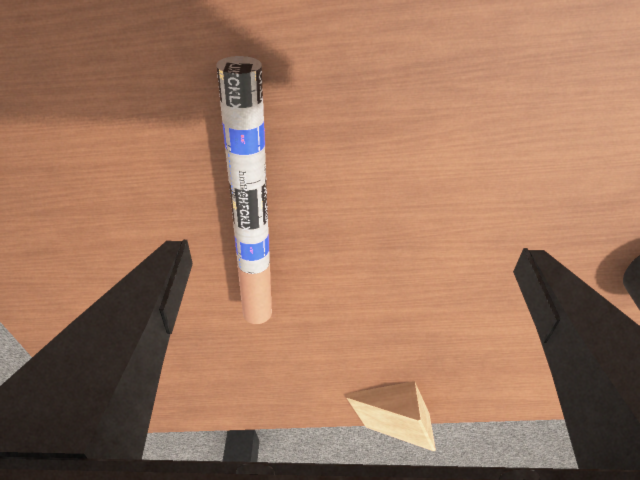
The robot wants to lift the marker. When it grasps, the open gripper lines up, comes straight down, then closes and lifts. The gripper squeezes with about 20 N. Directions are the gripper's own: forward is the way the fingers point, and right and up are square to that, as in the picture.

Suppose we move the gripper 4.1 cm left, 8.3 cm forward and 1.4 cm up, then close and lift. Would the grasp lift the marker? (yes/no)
yes
